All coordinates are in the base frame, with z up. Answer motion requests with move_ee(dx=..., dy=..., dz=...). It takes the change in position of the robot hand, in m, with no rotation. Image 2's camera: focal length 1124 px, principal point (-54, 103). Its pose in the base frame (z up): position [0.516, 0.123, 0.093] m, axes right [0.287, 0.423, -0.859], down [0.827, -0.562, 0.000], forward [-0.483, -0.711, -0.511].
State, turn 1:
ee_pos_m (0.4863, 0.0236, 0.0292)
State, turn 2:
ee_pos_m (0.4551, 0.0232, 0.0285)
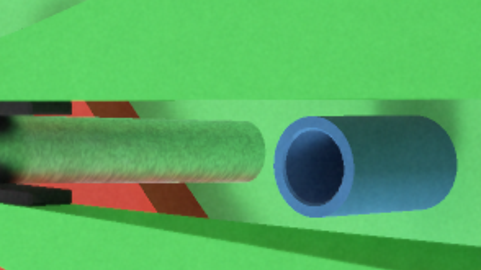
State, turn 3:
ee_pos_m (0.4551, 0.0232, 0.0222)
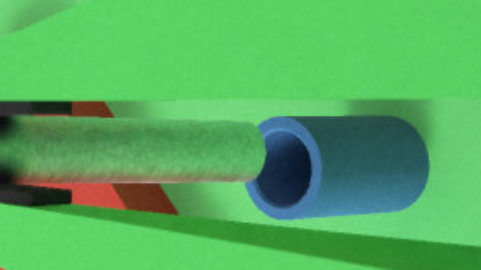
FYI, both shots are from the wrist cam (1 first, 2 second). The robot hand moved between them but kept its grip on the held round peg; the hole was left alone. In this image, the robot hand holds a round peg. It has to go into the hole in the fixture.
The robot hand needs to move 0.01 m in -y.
move_ee(dx=0.0000, dy=-0.0100, dz=0.0000)
